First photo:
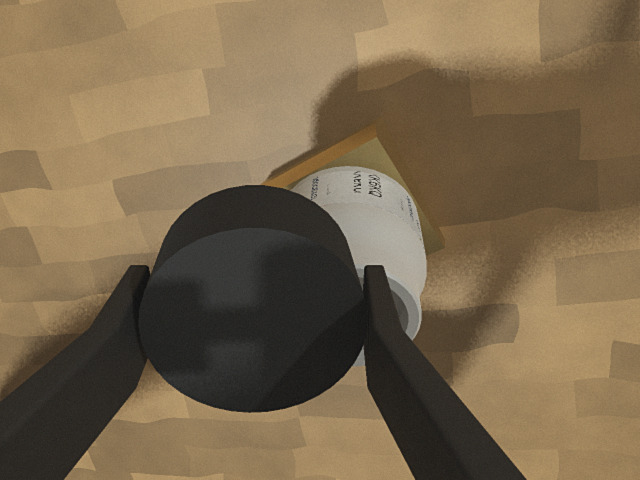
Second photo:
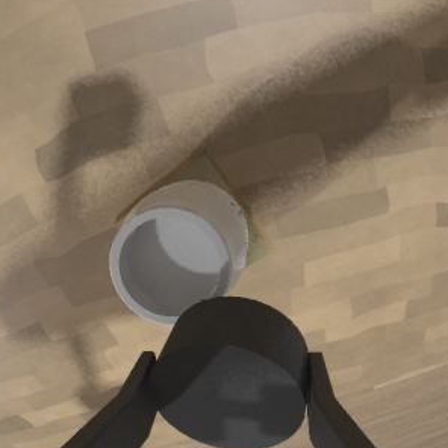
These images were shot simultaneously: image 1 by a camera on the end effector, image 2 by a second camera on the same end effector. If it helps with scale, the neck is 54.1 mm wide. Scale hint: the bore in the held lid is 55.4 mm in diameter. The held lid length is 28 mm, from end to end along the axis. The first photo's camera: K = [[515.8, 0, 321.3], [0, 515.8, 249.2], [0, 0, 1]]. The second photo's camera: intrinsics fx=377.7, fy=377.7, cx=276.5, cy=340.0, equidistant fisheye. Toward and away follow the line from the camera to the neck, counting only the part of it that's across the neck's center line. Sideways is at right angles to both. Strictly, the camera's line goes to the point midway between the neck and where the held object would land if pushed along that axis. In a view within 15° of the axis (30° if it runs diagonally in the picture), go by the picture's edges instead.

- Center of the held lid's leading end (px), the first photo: (257, 274)
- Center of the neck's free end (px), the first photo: (347, 321)
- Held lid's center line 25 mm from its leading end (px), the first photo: (256, 323)
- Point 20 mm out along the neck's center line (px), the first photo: (347, 364)
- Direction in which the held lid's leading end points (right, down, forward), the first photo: [-0.10, -0.47, 0.87]
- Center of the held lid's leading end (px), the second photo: (238, 355)
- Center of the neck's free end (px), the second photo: (168, 268)
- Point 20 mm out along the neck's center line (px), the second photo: (156, 286)
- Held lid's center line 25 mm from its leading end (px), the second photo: (226, 399)
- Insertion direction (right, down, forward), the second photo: [-0.04, -0.49, 0.87]
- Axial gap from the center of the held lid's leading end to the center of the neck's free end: 13.9 mm
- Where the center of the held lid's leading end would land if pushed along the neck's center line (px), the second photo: (239, 339)
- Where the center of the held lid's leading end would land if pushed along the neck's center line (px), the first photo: (263, 246)

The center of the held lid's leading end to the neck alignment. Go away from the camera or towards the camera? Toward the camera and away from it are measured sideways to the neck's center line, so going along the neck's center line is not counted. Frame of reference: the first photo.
Away

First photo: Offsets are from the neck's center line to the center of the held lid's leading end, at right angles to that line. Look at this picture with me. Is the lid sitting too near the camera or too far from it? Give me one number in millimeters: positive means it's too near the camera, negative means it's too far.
+31.7 mm

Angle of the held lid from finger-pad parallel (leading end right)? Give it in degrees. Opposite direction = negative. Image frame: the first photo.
-5.7

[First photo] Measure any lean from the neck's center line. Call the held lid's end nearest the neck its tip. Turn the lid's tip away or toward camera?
toward

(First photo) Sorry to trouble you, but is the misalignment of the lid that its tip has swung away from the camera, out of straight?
Yes

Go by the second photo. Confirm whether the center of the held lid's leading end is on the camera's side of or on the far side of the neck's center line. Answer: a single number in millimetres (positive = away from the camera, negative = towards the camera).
21.5

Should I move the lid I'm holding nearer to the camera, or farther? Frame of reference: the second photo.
I should move it nearer.

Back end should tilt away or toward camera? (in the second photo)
toward

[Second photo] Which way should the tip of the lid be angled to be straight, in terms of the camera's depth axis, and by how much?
Away from the camera, 12.4°

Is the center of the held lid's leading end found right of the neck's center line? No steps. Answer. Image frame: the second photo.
Yes

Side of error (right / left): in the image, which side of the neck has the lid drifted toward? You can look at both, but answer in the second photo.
Right
